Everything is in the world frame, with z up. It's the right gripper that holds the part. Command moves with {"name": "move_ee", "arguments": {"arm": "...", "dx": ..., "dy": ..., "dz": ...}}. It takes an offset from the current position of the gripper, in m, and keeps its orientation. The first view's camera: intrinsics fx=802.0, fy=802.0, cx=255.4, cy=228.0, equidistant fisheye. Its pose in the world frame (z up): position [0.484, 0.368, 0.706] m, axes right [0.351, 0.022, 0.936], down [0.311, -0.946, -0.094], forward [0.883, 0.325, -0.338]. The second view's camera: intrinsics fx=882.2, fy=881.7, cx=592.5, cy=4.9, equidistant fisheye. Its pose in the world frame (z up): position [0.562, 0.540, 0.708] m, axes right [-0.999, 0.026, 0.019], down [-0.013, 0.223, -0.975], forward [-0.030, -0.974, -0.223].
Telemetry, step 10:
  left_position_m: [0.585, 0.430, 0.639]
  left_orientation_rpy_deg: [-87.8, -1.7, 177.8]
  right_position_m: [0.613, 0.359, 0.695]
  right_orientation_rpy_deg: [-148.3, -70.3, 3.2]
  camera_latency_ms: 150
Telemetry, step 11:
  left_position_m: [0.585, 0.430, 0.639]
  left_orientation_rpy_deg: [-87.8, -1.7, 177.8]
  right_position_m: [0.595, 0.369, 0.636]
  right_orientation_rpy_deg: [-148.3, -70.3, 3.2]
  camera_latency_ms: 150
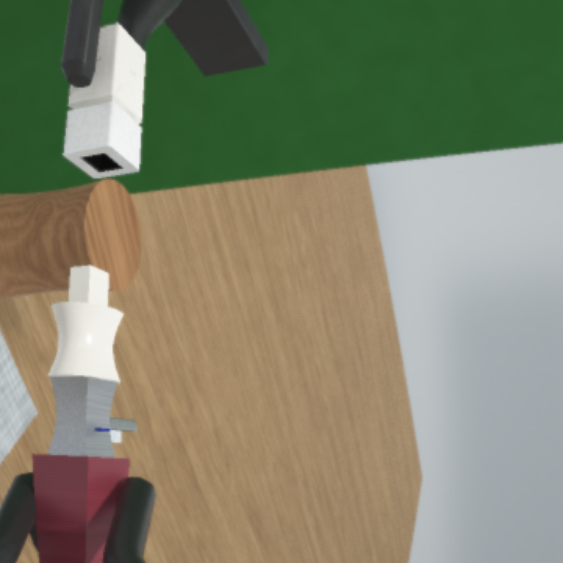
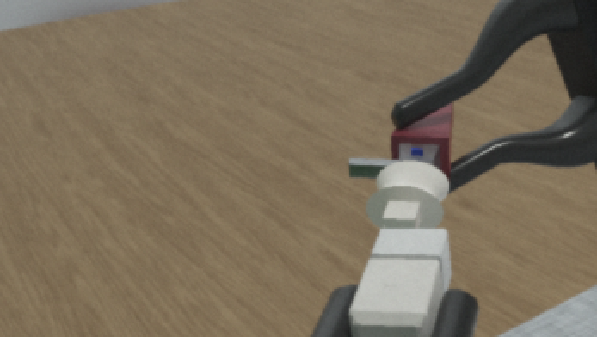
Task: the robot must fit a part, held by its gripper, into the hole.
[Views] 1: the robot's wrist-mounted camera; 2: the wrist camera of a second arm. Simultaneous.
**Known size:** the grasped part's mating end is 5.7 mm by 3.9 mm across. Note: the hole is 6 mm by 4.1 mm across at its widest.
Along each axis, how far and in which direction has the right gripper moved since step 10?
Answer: [-0.018, 0.010, -0.059]
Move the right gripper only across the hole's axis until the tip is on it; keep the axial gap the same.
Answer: {"name": "move_ee", "arguments": {"arm": "right", "dx": -0.006, "dy": 0.000, "dz": 0.005}}
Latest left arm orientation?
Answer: [-87.8, -1.7, 177.8]
